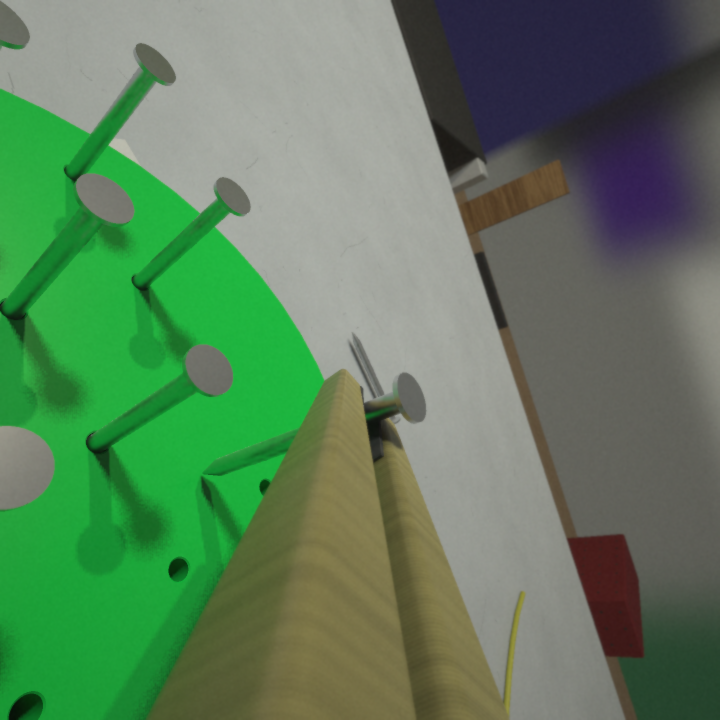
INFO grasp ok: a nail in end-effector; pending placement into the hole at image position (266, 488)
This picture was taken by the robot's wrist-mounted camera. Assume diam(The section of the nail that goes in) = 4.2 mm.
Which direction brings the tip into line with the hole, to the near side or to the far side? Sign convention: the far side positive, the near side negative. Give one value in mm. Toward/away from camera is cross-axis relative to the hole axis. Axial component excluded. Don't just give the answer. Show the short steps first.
Tip at (203, 473), hole at (266, 488)
Gap along the axis ≈ 1.3 mm
Pushed straight in, it lands at (200, 474)
Its miss has a component of 57.3 px to the near side
Scale that way ≈ 3.11 px/mm
Offset = 57.3 / 3.11 = 18.4 mm
Answer: 18.4

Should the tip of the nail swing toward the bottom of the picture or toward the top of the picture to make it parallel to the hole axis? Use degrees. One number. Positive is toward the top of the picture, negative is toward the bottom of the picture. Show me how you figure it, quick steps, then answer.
Tip at (203, 473)
50 mm back along its center line: (365, 413)
If it were straight, that would be at (359, 399)
The difference has a component of 15.3 px toward the bottom of the picture
At about 5.31 px/mm, that's 15.3 / 5.31 = 2.9 mm
Its tail end leans asin(2.9 / 50) = 3° that way, so its tip points toward the top of the picture
Answer: -3

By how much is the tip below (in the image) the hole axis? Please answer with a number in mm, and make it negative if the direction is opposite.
-10.0
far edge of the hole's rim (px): (272, 485)
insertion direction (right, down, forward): [-0.76, 0.40, 0.51]
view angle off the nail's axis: 37 degrees
